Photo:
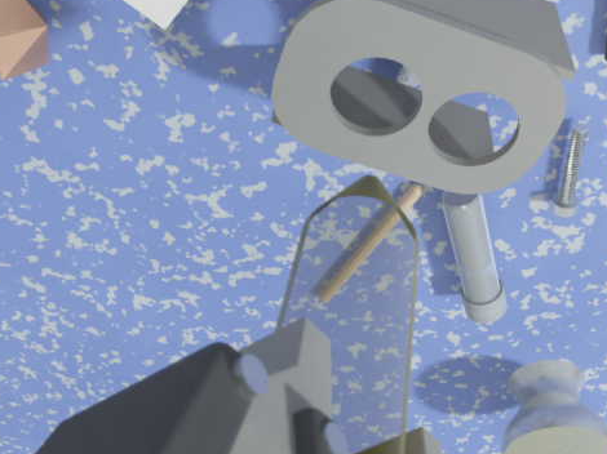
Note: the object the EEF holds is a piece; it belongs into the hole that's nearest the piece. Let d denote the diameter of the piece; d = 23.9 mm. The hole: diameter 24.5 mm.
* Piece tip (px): (369, 186)
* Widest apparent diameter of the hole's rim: 93 px
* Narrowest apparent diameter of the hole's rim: 78 px

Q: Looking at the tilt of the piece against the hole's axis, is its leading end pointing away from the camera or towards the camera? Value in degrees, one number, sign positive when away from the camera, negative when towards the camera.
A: 7

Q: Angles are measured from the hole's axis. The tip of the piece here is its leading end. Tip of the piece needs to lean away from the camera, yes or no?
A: No
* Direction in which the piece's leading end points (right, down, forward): [0.13, -0.63, 0.77]

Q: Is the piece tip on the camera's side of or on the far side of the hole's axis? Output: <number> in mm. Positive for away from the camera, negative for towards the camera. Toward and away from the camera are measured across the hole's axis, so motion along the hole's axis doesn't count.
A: -4.3

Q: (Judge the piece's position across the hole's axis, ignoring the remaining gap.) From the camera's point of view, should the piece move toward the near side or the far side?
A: Toward the far side.

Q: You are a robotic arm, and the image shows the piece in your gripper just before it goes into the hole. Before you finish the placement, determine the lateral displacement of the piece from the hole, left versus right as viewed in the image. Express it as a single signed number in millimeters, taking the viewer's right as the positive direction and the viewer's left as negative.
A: -0.9 mm
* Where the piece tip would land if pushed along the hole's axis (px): (372, 84)
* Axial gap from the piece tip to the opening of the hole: 40.4 mm
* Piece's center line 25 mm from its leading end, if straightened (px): (367, 268)

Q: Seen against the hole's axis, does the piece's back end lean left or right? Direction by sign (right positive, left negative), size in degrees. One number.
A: -5
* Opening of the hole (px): (375, 98)
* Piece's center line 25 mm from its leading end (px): (357, 256)
